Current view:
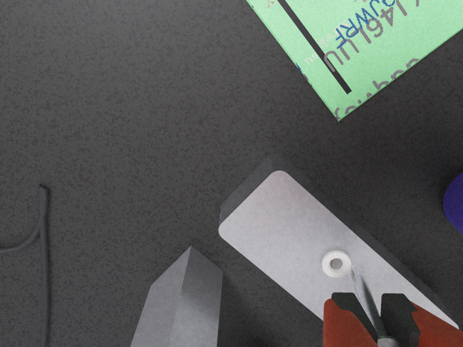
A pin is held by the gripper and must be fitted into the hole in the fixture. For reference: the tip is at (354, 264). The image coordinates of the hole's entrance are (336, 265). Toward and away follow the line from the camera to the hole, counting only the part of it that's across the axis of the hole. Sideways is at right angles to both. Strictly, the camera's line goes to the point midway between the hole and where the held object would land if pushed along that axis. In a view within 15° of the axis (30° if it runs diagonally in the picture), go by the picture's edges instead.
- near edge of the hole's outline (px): (334, 259)
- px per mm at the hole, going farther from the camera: 2.6
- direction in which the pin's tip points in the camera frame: [0.09, -0.26, 0.96]
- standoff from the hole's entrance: 2.8 mm
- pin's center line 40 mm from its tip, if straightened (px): (388, 345)
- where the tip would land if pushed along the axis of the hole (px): (352, 260)

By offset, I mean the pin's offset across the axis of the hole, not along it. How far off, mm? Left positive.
-5.4 mm

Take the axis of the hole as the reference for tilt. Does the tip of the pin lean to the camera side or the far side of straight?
It leans to the far side, by 5°.

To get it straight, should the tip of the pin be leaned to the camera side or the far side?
Lean it 5° to the camera side.

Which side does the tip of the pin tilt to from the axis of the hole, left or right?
right
